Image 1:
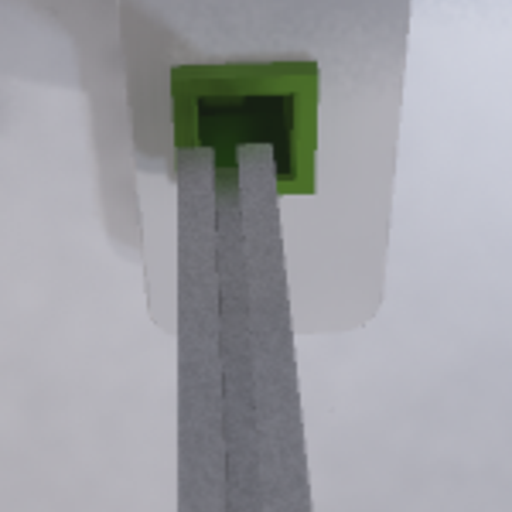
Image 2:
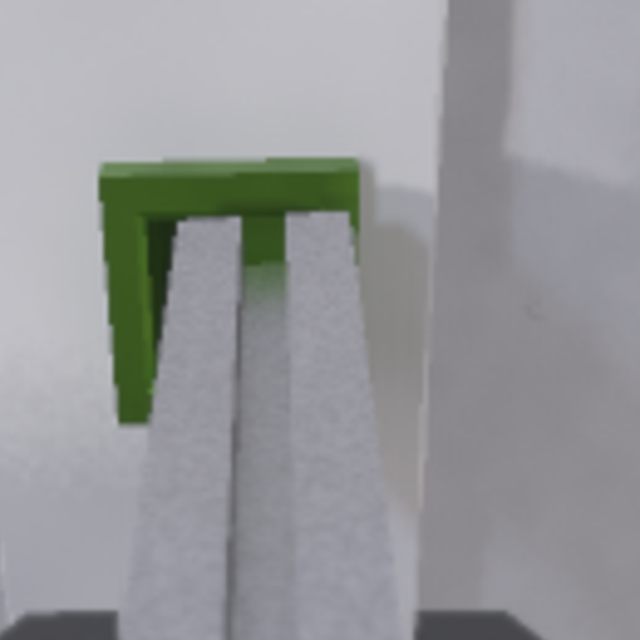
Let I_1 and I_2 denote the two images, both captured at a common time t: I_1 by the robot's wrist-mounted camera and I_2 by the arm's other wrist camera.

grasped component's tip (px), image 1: [227, 183]
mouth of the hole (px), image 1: [245, 139]
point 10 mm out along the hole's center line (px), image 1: [248, 174]
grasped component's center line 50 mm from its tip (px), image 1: [240, 412]
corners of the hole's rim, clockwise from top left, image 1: [196, 100], [293, 97], [292, 176], [200, 179]
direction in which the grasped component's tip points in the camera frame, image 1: [-0.04, -0.67, 0.74]
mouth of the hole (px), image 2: [232, 304]
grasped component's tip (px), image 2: [267, 301]
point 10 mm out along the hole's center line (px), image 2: [230, 343]
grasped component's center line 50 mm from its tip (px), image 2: [267, 569]
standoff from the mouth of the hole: 8 mm
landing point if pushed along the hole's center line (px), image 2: [267, 271]
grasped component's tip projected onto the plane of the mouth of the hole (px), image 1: [225, 155]
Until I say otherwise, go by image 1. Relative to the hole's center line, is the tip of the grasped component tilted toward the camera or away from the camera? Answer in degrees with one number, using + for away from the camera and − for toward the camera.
0
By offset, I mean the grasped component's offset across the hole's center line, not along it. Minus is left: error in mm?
-4 mm
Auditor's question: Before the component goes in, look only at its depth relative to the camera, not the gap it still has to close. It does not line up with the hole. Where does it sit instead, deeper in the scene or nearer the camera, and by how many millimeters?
Deeper in the scene, 3 mm
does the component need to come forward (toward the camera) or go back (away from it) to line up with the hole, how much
forward, 3 mm
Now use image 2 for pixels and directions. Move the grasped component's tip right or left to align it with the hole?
left
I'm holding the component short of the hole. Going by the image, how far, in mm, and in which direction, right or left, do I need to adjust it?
3 mm, left
